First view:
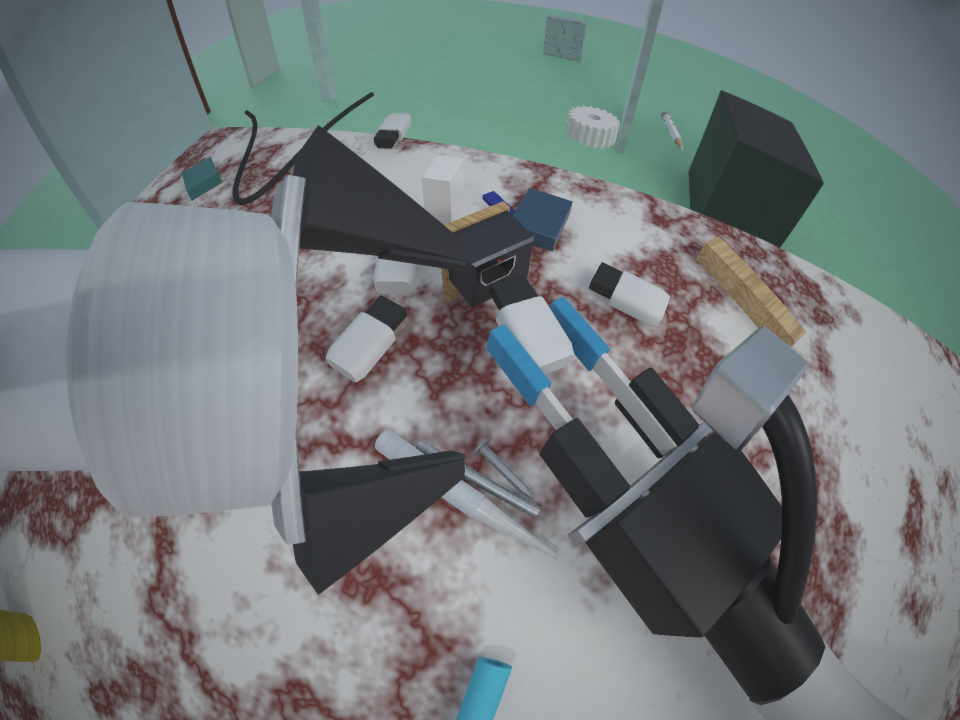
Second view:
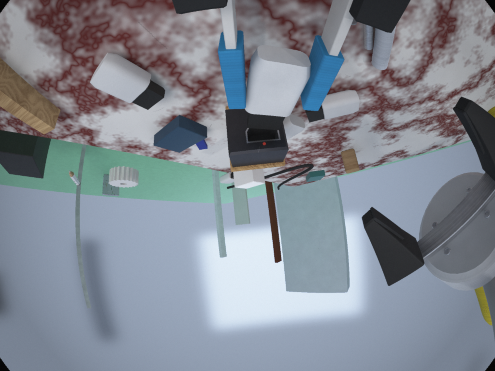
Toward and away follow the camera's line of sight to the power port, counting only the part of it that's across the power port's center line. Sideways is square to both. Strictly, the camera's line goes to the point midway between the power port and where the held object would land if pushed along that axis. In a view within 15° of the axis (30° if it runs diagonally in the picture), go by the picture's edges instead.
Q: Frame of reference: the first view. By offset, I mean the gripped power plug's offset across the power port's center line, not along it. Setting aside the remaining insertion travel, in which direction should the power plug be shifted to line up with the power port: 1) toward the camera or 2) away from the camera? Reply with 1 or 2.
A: 1
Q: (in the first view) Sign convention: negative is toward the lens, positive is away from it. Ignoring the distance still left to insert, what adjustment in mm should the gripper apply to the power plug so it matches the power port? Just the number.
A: -2.9
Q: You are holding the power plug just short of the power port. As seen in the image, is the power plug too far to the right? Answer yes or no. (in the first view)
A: No
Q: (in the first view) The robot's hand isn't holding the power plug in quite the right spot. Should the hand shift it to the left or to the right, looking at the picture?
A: It should shift it to the right.
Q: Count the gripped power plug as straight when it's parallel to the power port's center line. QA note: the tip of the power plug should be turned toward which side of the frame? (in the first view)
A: Left
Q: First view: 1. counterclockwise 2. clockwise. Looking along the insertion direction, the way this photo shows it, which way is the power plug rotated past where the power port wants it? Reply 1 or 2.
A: 2
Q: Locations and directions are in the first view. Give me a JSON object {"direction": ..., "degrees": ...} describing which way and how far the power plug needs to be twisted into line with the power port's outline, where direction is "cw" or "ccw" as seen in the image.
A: {"direction": "ccw", "degrees": 6}
